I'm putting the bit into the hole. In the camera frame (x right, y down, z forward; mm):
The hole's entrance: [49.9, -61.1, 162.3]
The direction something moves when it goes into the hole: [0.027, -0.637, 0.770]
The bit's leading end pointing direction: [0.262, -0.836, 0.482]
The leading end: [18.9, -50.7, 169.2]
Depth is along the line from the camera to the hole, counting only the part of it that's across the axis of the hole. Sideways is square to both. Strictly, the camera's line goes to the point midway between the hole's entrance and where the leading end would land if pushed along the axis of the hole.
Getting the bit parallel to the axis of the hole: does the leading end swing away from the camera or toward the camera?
away
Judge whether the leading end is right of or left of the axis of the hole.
left
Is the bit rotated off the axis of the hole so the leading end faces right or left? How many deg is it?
right, 21 deg
